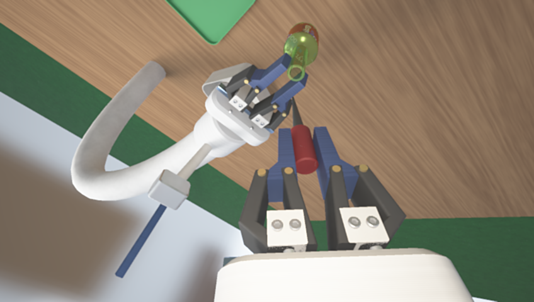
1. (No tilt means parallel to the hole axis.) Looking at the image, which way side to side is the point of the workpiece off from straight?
Left
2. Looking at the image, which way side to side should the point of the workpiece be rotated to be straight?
Right
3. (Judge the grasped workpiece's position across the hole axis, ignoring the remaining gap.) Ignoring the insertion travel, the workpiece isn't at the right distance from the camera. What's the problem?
It's too far from the camera.
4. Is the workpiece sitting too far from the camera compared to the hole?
Yes
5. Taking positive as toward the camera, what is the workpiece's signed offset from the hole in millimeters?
-11 mm
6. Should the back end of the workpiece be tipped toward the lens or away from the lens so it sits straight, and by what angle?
Away from the lens, 2°
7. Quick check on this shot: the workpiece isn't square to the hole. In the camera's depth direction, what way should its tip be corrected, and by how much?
Toward the camera, 2°
